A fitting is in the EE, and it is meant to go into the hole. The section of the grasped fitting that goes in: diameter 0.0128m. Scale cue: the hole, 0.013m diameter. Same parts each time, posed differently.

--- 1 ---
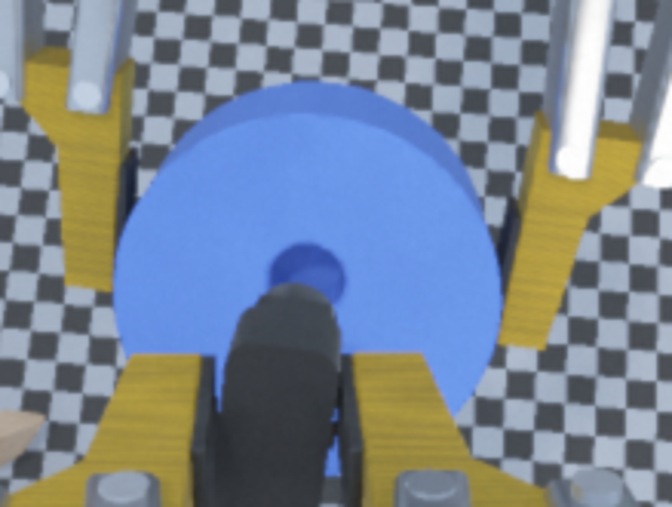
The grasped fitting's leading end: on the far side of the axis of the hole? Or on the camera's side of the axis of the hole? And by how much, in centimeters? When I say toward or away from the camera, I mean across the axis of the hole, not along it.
camera's side, 0.41 cm
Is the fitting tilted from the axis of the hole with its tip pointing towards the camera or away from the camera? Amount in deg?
away, 2 degrees
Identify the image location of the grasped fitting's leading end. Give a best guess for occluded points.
[294, 323]
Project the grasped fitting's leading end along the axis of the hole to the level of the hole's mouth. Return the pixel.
[304, 258]

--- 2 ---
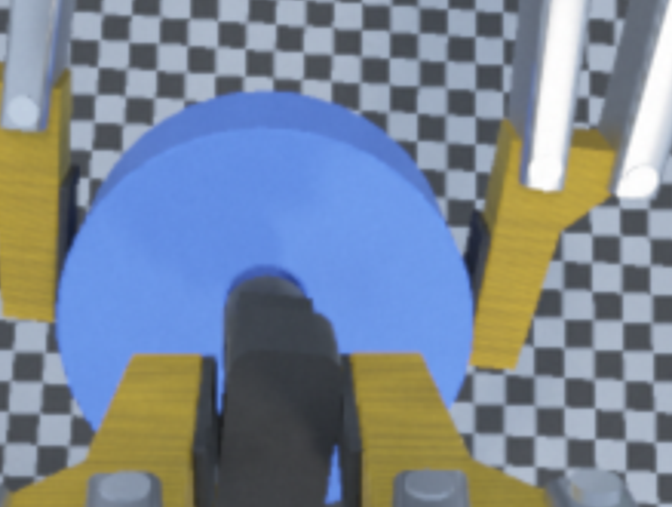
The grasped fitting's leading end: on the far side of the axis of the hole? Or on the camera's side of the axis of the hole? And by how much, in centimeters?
camera's side, 0.44 cm
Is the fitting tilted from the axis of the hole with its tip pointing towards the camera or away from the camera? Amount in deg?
0 degrees
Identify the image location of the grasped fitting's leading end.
[266, 315]
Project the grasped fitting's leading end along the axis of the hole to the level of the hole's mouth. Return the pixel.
[266, 281]

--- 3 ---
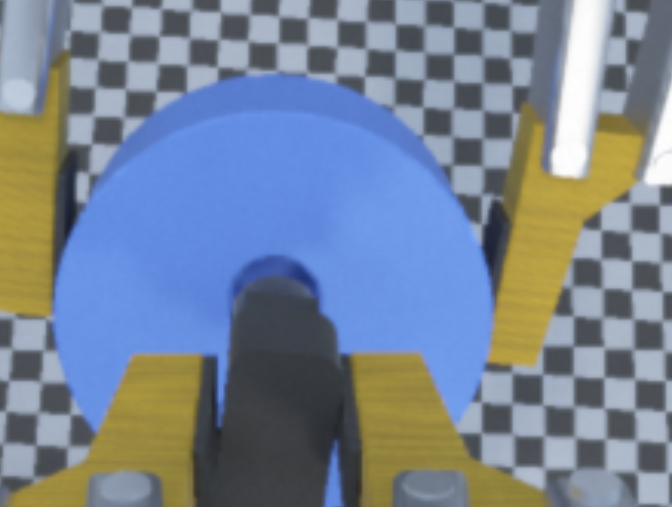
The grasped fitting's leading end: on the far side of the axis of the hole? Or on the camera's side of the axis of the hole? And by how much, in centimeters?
0.00 cm
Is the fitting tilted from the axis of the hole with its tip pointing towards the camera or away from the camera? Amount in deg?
0 degrees
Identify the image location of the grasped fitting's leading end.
[275, 315]
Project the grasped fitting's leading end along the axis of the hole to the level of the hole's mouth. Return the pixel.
[275, 301]
